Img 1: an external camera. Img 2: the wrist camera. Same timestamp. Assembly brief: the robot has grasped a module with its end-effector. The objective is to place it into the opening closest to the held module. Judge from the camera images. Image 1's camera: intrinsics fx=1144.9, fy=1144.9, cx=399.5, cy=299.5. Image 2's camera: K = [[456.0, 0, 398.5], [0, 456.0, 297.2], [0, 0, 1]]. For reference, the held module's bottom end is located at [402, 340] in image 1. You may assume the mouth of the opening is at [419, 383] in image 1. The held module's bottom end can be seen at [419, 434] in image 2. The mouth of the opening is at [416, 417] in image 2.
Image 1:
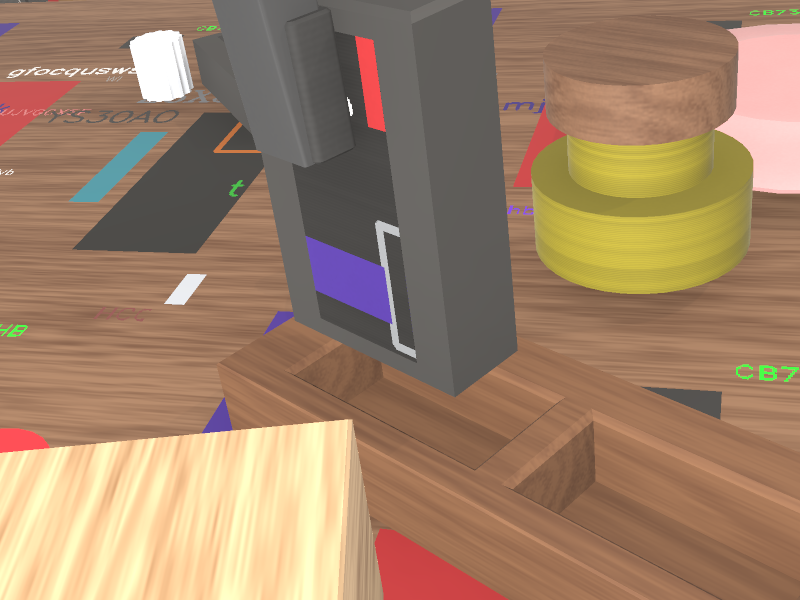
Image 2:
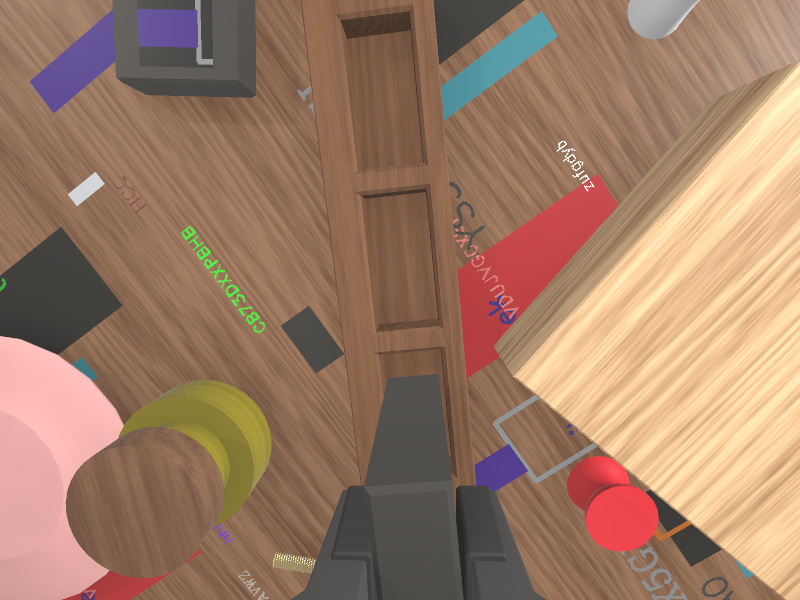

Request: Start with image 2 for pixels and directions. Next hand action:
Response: Move the module 2 mm nearer to the camera. Then push it straight in.
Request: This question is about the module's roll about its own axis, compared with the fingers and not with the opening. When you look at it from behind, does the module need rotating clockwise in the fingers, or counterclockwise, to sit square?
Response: clockwise
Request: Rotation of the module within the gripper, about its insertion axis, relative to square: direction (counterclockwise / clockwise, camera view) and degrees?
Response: counterclockwise, 4.6°
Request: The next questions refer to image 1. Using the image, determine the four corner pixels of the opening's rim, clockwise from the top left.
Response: [293, 369], [374, 317], [555, 398], [474, 463]
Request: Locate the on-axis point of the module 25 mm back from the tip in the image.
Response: [386, 224]
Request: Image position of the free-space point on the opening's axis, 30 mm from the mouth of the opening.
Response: [400, 248]
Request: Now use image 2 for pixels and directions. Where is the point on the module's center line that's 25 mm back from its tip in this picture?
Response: [419, 471]
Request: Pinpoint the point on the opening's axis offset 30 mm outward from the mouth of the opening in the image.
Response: [415, 457]
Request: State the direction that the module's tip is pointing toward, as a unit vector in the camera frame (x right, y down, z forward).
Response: [0.05, -0.14, 0.99]
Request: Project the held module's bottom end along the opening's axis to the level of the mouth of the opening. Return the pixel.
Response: [419, 422]
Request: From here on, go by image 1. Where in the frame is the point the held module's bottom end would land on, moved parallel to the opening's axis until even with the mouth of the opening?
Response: [408, 381]
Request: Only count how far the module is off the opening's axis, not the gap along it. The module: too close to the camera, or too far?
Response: Too far
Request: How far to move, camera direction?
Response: 1 mm toward the camera.
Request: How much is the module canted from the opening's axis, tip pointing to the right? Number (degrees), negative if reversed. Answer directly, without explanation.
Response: 0.0
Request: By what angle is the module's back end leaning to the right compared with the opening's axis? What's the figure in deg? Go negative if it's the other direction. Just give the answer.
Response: 0.0
